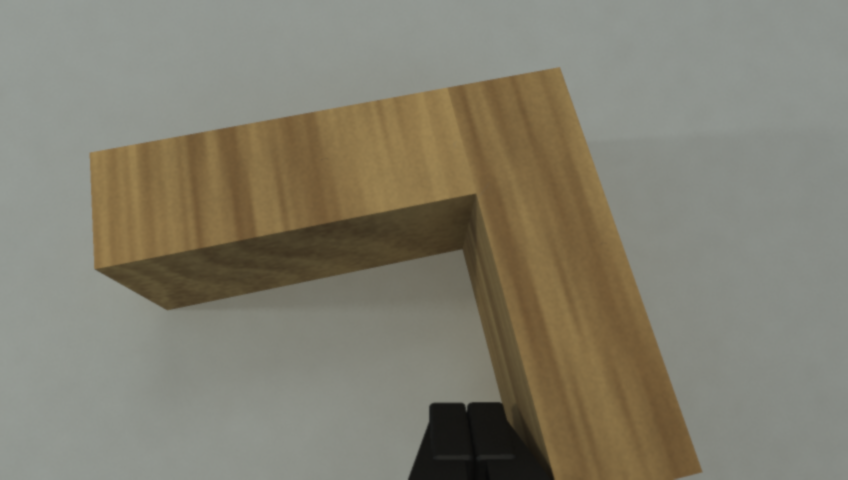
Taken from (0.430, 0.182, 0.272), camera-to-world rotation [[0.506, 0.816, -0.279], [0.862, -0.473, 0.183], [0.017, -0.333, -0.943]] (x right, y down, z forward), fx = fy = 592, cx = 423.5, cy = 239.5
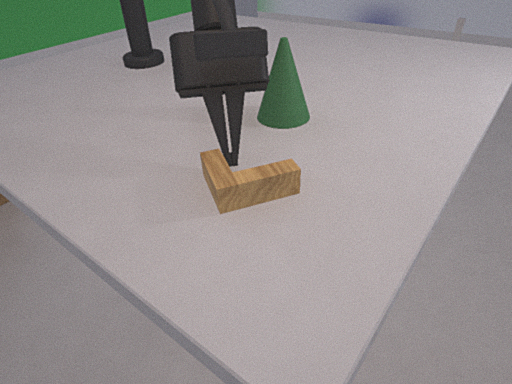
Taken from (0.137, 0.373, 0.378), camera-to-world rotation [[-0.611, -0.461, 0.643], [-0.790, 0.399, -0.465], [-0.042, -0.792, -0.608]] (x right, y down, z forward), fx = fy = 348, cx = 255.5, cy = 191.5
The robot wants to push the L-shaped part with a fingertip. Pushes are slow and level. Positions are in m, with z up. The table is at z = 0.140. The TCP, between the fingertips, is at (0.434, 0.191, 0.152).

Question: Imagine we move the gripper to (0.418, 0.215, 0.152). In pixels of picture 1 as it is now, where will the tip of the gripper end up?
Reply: (521, 310)

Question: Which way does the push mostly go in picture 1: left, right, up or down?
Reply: up

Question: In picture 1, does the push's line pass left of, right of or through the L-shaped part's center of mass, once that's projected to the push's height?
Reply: Right of it

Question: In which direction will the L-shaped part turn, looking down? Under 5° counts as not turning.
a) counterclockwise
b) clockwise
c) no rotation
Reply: a
